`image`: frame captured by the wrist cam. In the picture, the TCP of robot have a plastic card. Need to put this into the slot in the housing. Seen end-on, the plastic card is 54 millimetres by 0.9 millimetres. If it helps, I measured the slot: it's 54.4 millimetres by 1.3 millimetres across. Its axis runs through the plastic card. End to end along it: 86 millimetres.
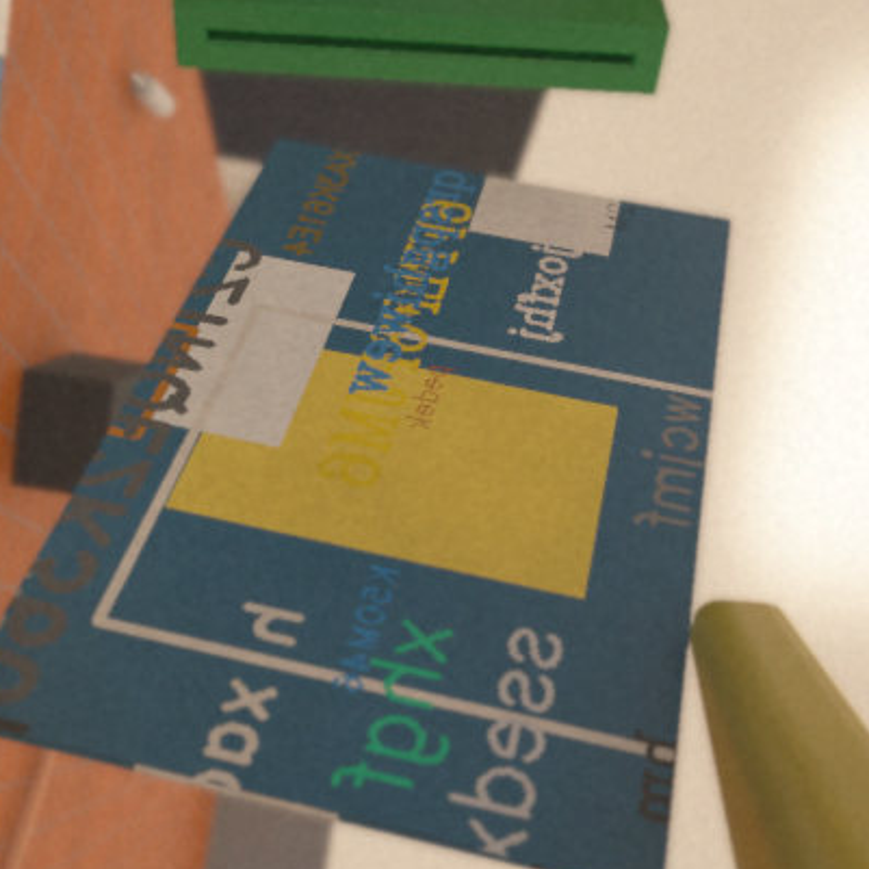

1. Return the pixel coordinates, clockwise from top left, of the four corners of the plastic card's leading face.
[289, 139], [719, 215], [717, 222], [289, 146]

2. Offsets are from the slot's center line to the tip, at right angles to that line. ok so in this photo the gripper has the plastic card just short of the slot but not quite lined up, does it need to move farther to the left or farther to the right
farther to the left

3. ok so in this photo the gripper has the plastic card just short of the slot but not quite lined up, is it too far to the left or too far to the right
too far to the right

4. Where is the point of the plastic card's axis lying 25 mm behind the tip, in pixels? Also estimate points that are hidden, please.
[457, 306]

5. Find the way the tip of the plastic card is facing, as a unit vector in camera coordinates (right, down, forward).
[0.24, -0.68, 0.69]

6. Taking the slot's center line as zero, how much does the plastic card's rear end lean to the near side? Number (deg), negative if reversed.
+2

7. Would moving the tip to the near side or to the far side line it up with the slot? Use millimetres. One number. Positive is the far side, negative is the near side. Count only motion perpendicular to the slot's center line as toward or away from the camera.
-4.8

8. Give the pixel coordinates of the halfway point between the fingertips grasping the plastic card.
[341, 606]

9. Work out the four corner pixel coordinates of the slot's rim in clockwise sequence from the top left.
[213, 32], [625, 56], [623, 66], [214, 42]

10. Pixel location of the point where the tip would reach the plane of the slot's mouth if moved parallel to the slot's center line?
[492, 80]

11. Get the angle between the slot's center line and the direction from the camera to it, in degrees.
28°

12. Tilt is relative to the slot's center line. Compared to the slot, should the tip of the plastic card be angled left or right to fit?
Left.

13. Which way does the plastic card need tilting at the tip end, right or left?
Left

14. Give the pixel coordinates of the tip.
[499, 180]

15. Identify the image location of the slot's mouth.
[419, 49]
